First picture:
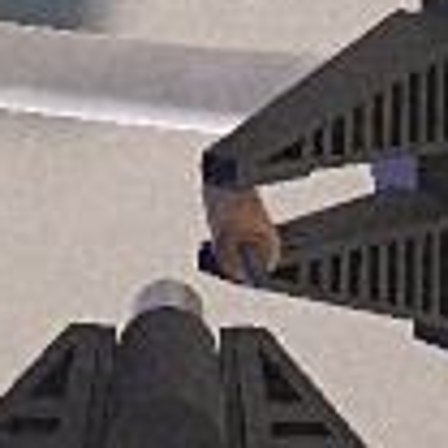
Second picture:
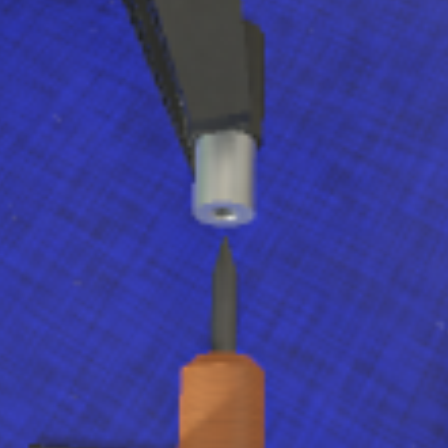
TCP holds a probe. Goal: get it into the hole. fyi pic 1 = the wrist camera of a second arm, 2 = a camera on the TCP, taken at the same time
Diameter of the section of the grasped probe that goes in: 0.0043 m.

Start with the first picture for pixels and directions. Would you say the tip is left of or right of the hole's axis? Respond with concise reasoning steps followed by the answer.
Tip at (262, 289), hole at (167, 315)
Gap along the axis ≈ 10.7 mm
Pushed straight in, it lands at (268, 314)
Its miss has a component of 100.2 px right
Scale that way ≈ 6.39 px/mm
Offset = 100.2 / 6.39 = 15.7 mm
=> Right
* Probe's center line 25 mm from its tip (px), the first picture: (245, 242)
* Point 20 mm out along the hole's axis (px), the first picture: (168, 272)
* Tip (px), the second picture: (225, 237)
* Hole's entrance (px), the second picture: (223, 214)
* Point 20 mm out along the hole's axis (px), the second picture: (220, 319)
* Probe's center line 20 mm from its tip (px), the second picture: (223, 359)
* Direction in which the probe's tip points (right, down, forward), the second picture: [0.01, -0.89, 0.45]
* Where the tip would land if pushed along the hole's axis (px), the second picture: (227, 178)
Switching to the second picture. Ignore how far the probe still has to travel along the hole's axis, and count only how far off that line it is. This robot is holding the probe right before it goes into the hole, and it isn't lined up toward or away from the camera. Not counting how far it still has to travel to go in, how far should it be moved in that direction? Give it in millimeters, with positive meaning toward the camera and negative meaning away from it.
-15.8 mm
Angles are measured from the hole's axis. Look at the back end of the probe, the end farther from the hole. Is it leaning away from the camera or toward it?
Away
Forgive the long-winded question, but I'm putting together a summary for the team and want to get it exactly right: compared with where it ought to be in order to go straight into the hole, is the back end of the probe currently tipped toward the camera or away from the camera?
Away
